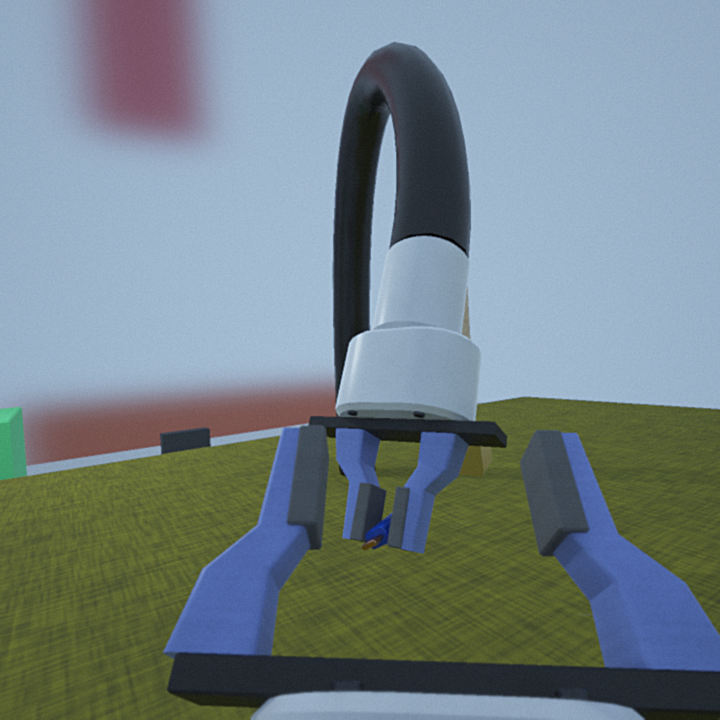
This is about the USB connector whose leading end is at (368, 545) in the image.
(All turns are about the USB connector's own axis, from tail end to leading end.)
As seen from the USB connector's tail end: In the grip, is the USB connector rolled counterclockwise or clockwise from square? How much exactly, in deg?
clockwise, 29°

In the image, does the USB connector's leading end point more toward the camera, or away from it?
toward
